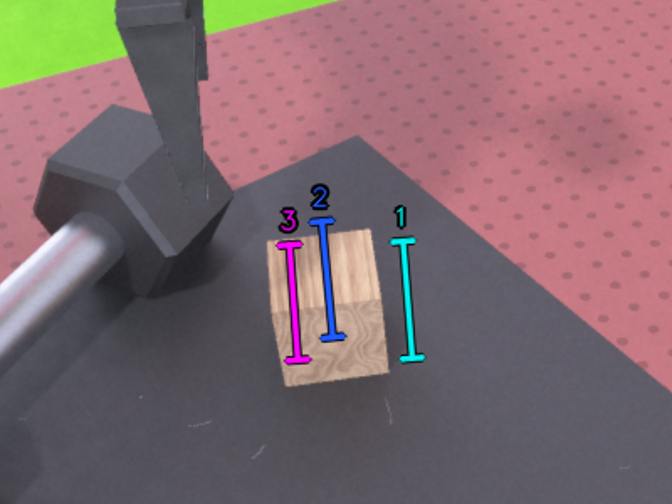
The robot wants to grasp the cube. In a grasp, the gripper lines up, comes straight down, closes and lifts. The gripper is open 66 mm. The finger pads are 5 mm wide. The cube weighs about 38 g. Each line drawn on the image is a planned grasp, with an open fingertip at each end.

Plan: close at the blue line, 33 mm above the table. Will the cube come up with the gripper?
Yes
